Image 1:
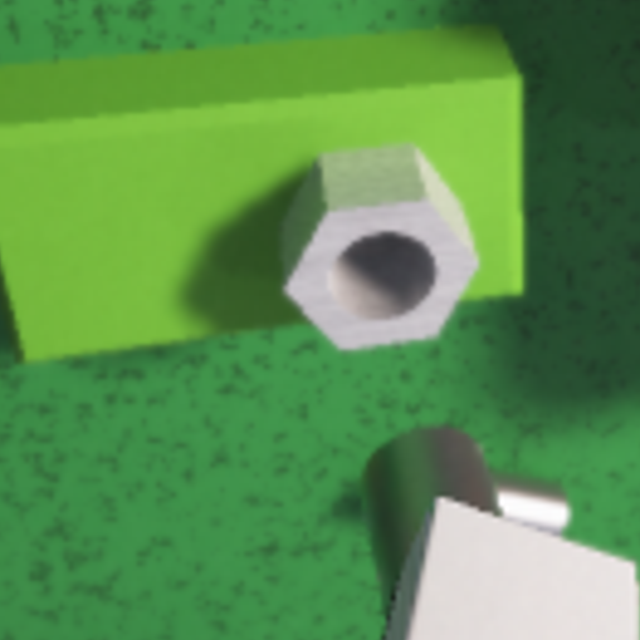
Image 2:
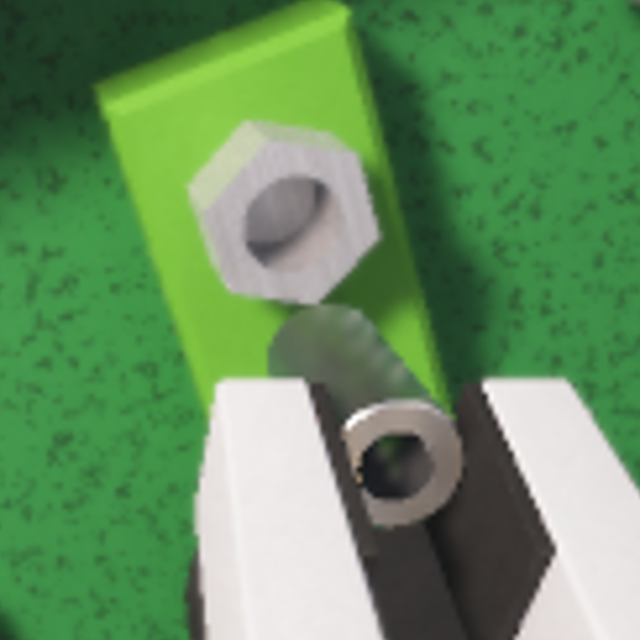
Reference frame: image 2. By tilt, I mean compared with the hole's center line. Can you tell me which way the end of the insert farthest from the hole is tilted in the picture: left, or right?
Left

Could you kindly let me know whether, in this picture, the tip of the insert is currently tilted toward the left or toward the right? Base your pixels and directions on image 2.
The tip is tilted toward the right.

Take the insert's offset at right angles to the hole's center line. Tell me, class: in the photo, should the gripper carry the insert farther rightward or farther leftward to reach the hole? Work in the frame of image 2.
It should carry it farther rightward.

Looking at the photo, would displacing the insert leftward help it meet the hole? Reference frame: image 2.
No

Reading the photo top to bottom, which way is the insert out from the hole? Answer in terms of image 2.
Toward the bottom

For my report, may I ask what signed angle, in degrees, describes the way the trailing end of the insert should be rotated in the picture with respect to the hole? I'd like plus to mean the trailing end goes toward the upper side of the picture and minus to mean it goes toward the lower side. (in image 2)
-2.0°

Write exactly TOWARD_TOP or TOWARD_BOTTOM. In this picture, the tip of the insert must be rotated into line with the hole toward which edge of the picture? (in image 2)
TOWARD_TOP

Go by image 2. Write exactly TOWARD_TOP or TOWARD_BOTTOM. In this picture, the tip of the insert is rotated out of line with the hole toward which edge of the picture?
TOWARD_BOTTOM
